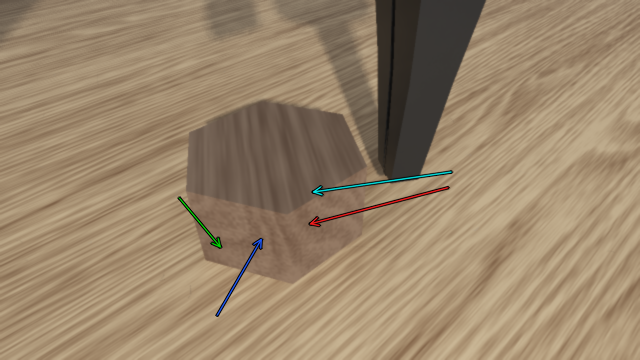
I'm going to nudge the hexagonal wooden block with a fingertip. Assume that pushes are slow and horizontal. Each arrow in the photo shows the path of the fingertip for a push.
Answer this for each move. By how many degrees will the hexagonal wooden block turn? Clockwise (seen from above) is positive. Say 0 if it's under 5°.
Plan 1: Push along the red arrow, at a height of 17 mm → 19
